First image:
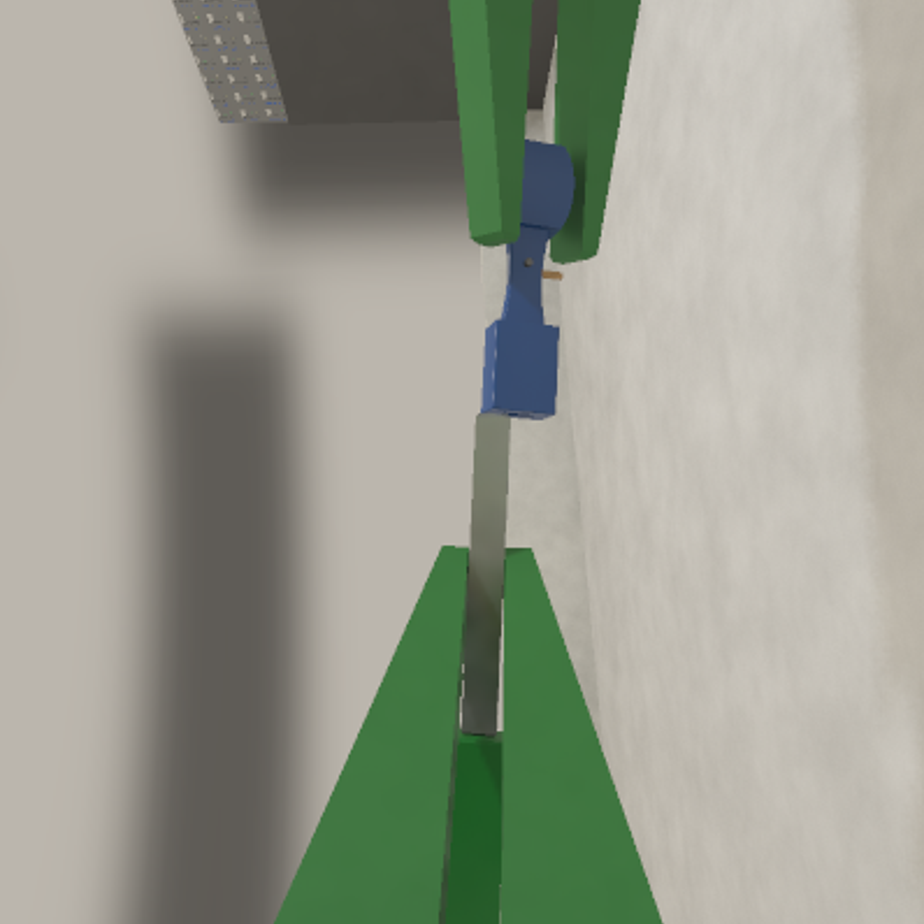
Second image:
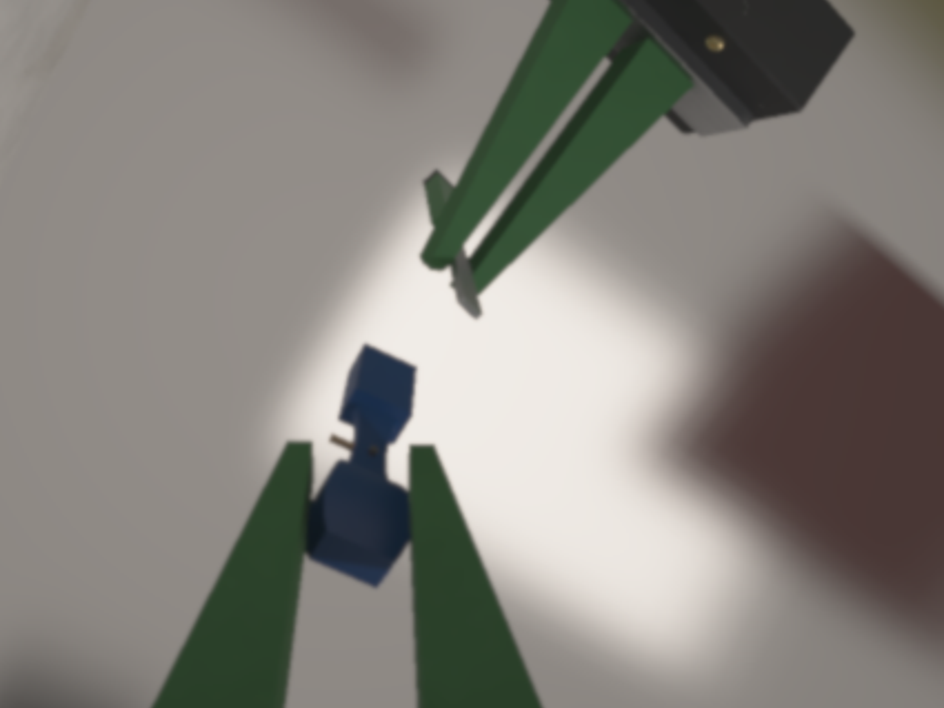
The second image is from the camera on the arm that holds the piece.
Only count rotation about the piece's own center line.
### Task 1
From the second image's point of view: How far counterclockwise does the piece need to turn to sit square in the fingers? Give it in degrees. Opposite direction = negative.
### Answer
25
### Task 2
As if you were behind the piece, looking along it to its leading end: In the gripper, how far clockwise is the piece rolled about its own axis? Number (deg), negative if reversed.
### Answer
25
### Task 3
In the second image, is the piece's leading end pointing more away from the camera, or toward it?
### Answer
away
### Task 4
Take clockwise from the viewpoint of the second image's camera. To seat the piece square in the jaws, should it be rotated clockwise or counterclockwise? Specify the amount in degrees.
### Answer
counterclockwise, 25 degrees
